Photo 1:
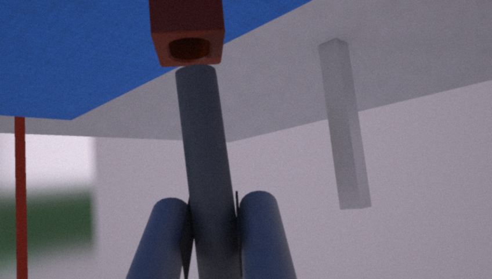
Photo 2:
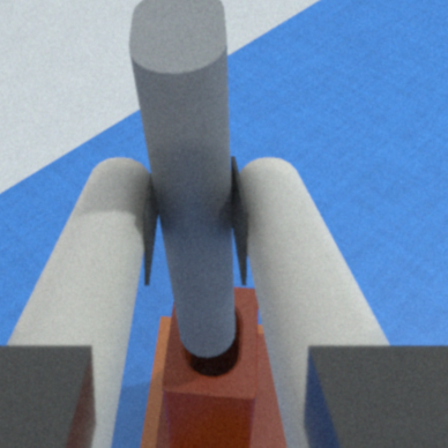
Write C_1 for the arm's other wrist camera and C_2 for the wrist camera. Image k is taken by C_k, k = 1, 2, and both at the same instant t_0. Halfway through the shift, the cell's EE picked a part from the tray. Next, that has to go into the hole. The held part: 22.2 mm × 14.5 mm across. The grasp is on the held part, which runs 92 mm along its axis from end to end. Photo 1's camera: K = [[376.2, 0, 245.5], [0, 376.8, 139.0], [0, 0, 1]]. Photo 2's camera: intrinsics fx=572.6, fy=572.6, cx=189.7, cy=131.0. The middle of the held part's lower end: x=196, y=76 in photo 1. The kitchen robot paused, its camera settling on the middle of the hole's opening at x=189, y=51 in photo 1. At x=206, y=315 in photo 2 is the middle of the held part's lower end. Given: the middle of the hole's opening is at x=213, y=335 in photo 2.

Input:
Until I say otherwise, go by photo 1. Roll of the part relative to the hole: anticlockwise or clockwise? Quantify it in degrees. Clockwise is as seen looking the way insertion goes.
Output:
anticlockwise, 6 deg
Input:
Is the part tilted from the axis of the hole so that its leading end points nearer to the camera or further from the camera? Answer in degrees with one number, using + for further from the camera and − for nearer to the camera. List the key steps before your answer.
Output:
If it were straight, the part would be seen about 72° from end-on
It's seen about 69° from end-on
Its tail end leans 72 - 69 = 3° nearer to the camera, so its leading end points further from the camera
Answer: 3
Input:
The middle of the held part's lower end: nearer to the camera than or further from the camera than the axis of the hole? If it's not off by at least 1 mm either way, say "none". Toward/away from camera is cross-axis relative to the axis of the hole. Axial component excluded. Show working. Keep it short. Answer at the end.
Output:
Photo 1: leading end at x=196, y=76, hole at x=189, y=51
Photo 2: leading end at x=206, y=315, hole at x=213, y=335
Let g be the gap along the axis, d the offset away from photo 1's camera, and s the offset to the right in photo 1
s ≈ 1.7 mm
In photo 1 it looks 9.1 mm out along the axis: 0.93 g + 0.37 d = 9.1
In photo 2 it looks 4.9 mm out along the axis: 0.47 g + 0.88 d + 0.06 s = 4.9
Solving: g = 9.7 mm, d = 0.3 mm
Answer: none
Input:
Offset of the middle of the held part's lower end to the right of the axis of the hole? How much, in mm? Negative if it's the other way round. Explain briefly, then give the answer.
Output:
Leading end at x=196, y=76, hole at x=189, y=51
Gap along the axis ≈ 9.7 mm
Pushed straight in, it lands at x=194, y=51
Its miss has a component of 4.6 px to the right
Scale that way ≈ 2.73 px/mm
Offset = 4.6 / 2.73 = 1.7 mm
Answer: 1.7
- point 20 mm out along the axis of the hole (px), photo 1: x=194, y=103
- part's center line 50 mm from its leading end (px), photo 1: x=214, y=214
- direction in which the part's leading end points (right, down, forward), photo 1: [-0.14, -0.97, 0.19]
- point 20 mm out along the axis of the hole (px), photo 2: x=213, y=295
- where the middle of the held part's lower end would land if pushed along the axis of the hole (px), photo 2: x=206, y=334
